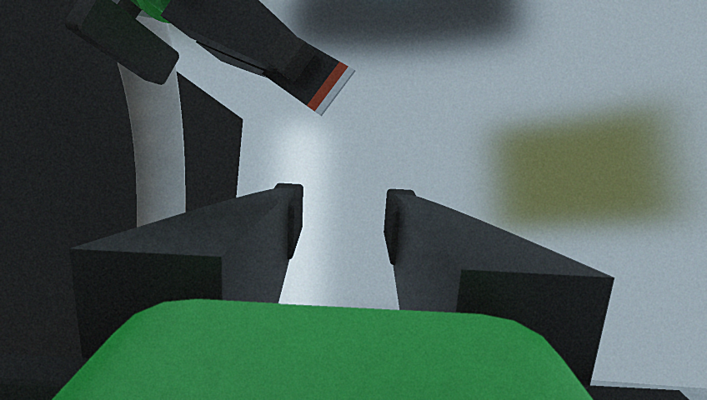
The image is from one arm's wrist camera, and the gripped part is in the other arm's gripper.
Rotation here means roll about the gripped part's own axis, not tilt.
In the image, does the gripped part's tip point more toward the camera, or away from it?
toward
